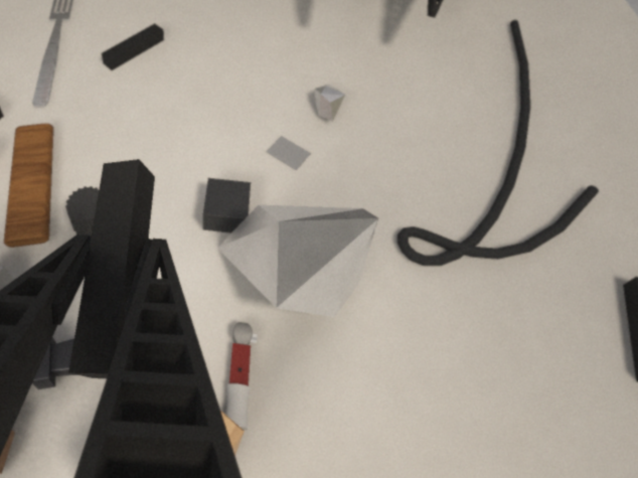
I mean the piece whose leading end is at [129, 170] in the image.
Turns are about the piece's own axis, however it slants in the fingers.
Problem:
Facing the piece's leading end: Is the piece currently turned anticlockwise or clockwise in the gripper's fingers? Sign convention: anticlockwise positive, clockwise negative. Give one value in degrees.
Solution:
-19

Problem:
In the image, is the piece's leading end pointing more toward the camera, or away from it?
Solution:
Away

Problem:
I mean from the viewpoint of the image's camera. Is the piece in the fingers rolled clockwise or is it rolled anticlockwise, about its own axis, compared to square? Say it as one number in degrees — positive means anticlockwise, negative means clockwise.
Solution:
19

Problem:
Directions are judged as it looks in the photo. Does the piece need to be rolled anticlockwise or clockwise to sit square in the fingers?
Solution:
Clockwise
